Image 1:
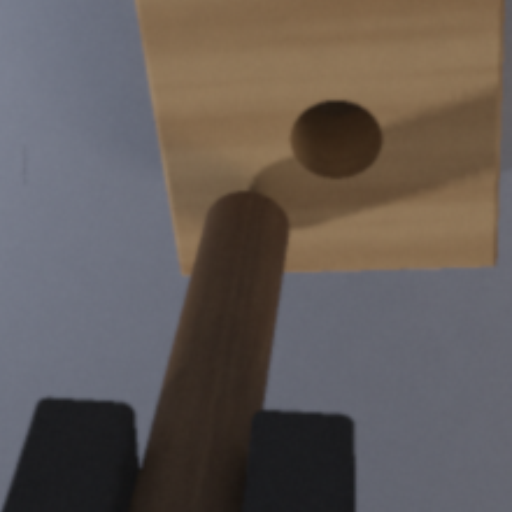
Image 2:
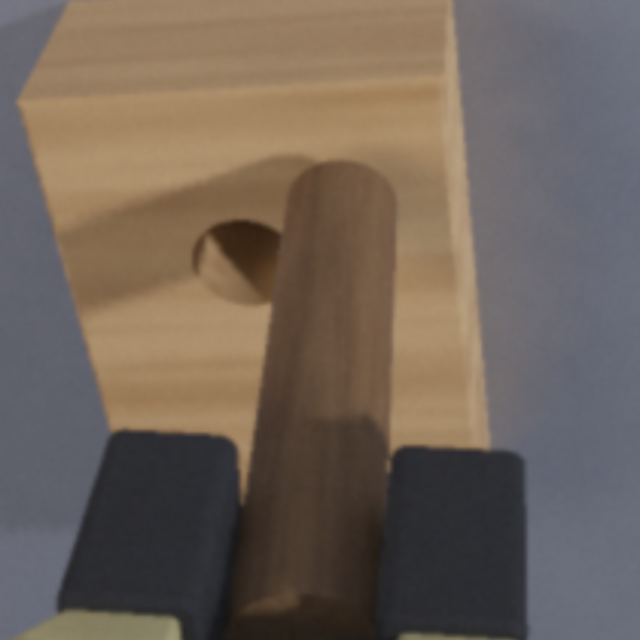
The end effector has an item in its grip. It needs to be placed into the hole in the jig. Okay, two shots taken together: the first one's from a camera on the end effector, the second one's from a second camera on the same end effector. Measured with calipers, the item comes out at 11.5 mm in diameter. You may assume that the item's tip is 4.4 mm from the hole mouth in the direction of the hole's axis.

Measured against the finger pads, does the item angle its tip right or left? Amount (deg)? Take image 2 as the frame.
Left, 3°
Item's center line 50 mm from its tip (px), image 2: [308, 591]
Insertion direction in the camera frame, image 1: [0.11, -0.56, 0.82]
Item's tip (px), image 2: [341, 205]
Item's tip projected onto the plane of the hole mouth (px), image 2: [345, 182]
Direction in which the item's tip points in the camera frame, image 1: [0.15, -0.56, 0.82]
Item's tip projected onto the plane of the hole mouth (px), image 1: [250, 208]
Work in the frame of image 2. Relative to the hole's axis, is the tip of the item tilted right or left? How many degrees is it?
Left, 2°
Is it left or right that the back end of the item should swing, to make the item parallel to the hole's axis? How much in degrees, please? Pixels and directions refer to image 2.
Left, 2°
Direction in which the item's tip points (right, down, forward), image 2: [0.05, -0.56, 0.82]
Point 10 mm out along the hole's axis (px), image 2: [232, 321]
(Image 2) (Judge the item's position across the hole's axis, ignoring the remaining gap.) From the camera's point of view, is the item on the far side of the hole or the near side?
The near side
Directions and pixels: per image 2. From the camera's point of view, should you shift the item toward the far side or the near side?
The far side
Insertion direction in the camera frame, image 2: [0.09, -0.56, 0.82]
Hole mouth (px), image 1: [336, 140]
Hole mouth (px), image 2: [245, 263]
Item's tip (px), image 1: [247, 226]
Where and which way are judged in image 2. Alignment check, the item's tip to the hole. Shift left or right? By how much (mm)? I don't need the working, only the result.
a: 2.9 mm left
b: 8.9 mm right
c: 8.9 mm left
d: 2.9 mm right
c
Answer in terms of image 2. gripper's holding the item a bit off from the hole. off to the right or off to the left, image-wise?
to the right
